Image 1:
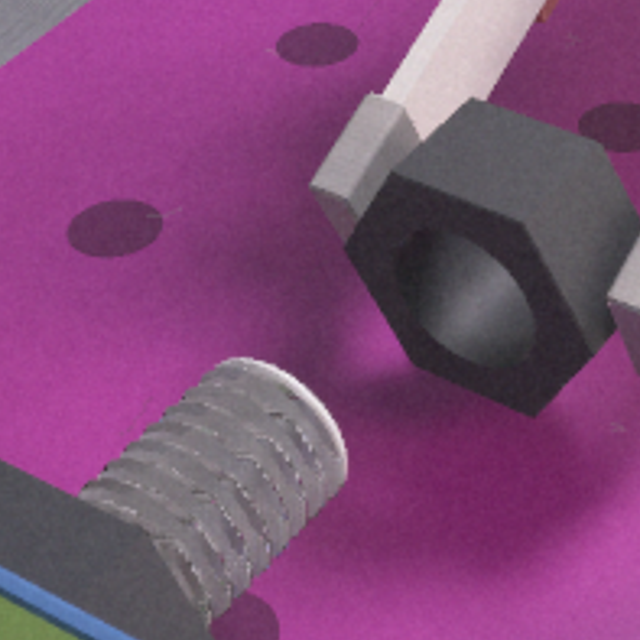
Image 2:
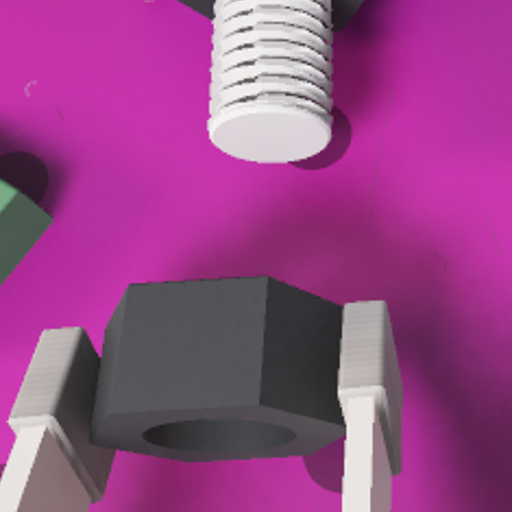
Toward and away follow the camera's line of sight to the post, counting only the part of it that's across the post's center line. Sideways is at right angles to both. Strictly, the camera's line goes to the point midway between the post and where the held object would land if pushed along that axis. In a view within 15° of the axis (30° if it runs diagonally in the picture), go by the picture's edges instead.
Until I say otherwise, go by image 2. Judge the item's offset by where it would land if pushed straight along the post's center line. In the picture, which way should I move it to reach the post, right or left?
right
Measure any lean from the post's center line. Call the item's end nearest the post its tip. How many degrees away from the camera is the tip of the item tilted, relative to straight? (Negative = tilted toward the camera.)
3°
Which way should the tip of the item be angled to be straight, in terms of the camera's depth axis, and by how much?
Toward the camera, 3°
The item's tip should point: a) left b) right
a
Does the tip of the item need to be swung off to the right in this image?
No.
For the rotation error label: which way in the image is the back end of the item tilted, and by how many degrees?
Left, 3°
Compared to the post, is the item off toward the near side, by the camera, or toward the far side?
Toward the far side, 1.6 mm.
